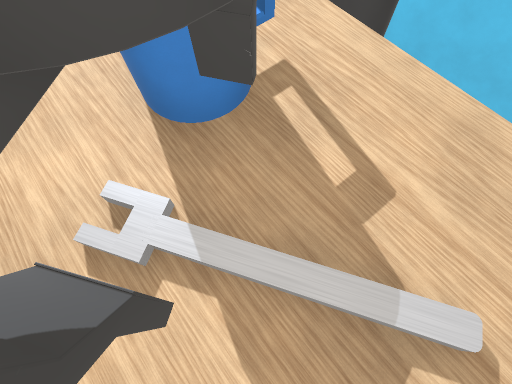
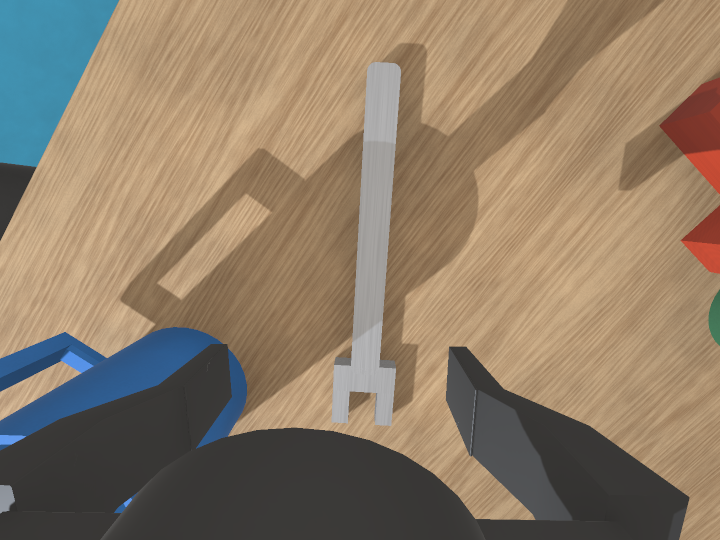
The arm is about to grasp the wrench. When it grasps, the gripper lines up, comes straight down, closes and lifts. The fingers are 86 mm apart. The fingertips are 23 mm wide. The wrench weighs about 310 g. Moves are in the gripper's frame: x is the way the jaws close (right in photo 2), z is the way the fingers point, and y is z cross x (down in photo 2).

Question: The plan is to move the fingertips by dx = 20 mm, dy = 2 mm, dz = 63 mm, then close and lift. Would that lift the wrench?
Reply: Yes.

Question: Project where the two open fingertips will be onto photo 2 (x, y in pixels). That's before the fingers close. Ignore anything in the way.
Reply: [309, 319] and [453, 320]

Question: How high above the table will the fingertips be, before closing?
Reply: 6 mm

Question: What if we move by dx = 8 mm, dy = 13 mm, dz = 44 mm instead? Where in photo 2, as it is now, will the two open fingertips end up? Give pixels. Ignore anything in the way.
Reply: [280, 351] and [439, 352]

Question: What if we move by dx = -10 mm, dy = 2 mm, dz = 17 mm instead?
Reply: [224, 355] and [415, 357]
